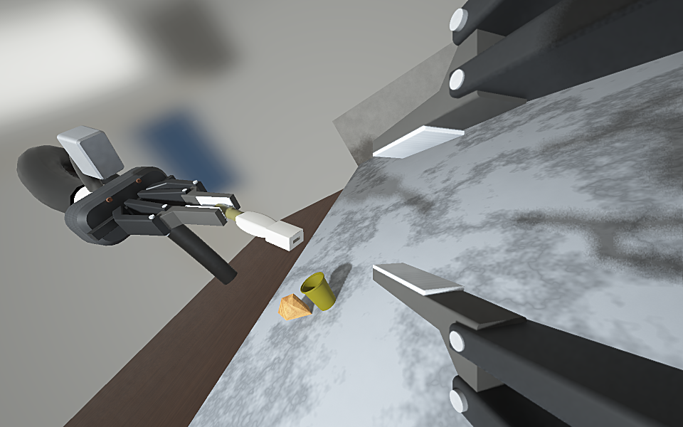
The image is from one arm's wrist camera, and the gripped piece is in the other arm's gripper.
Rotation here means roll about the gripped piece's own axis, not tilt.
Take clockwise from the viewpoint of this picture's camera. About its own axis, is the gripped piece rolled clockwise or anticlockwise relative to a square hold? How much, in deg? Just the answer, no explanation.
Clockwise, 15.8 degrees
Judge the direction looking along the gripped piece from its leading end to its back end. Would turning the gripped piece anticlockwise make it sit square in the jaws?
Yes
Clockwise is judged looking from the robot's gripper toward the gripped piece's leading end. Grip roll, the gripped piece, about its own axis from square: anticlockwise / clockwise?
Anticlockwise
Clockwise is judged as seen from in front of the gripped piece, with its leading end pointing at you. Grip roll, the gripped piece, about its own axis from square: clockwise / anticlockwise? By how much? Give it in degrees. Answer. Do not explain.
Clockwise, 15.8 degrees
